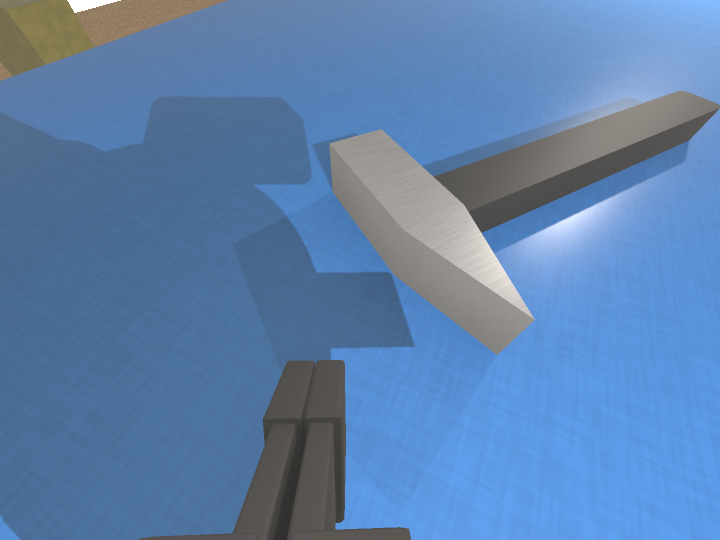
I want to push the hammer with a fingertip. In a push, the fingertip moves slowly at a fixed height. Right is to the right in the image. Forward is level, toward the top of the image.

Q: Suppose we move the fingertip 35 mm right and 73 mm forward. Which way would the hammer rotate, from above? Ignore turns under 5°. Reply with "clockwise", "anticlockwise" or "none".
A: none

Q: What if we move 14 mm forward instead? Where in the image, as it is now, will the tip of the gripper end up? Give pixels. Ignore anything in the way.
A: [320, 356]

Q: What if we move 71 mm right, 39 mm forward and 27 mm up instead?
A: [565, 239]

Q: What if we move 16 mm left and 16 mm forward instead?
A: [271, 349]
